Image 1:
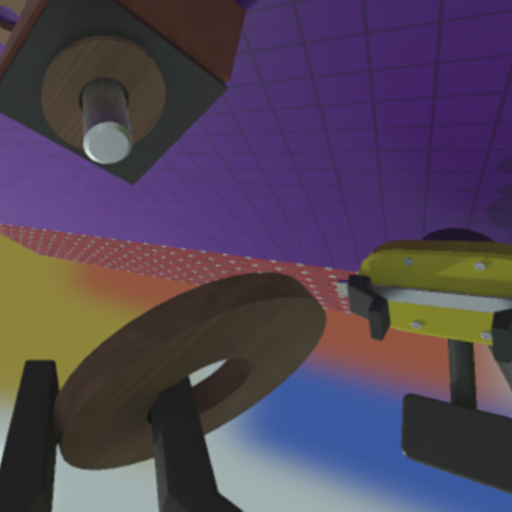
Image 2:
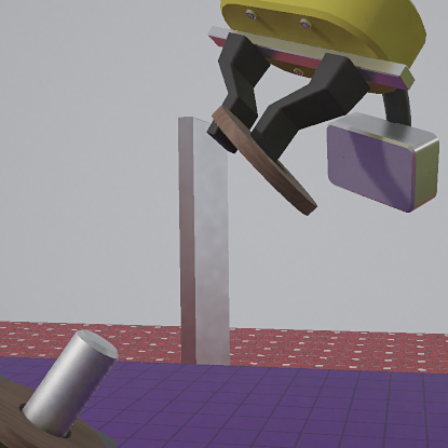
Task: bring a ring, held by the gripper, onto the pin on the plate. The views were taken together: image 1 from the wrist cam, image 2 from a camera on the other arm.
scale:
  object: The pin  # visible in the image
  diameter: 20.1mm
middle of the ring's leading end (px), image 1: [186, 366]
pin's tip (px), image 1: [108, 146]
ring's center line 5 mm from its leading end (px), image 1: [198, 389]
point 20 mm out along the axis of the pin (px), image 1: [112, 177]
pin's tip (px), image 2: [100, 340]
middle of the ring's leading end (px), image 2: [260, 165]
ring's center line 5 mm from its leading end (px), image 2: [268, 157]
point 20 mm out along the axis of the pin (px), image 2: [128, 299]
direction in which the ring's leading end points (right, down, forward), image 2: [-0.73, 0.68, 0.11]
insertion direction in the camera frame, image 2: [-0.55, 0.83, -0.11]
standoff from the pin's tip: 96.4 mm
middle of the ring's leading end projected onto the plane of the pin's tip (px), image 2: [128, 359]
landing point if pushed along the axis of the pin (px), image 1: [135, 125]
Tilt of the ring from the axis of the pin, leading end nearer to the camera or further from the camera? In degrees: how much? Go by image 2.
further, 14°
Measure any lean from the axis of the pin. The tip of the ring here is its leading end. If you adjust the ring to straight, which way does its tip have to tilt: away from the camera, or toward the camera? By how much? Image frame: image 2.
Toward the camera, 14 degrees
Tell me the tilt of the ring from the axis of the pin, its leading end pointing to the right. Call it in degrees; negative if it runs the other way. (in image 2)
-12
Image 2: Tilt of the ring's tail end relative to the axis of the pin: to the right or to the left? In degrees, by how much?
right, 12°
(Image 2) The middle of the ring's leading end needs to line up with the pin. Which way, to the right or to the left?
left
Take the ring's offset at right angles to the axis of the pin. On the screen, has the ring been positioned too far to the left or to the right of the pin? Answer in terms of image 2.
It has been positioned too far to the right.
